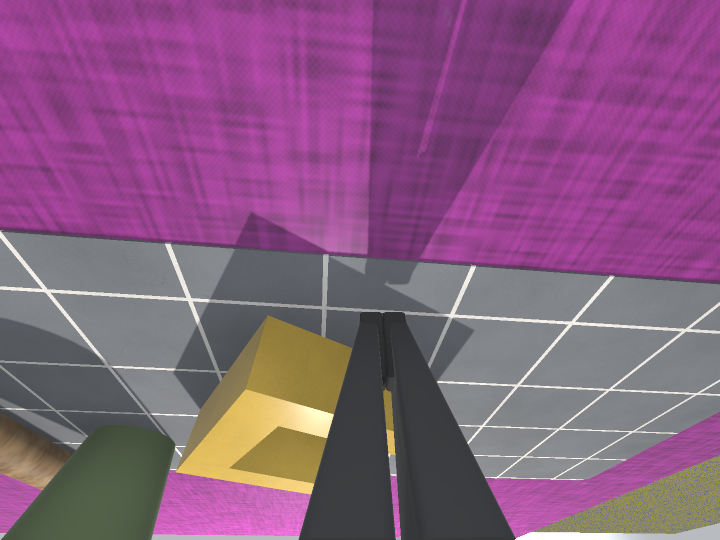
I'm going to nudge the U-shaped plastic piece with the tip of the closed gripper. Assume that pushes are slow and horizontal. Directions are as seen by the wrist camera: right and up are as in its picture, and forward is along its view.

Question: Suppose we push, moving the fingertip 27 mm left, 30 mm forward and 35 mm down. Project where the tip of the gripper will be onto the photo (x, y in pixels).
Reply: [324, 379]

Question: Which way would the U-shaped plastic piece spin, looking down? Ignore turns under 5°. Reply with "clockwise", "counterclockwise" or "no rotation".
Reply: no rotation
